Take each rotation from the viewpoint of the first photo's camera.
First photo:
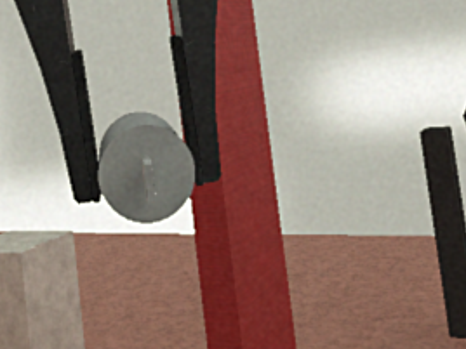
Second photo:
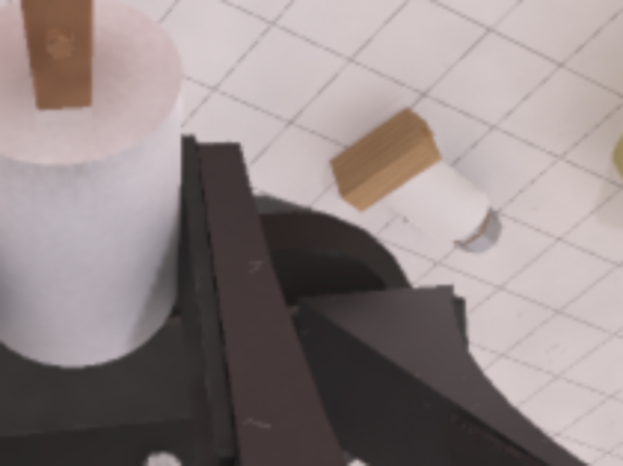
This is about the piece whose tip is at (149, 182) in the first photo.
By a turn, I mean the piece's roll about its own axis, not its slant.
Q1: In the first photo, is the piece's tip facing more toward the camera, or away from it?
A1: toward
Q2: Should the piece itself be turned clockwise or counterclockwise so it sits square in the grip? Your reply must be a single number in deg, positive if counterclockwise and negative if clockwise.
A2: 2.3
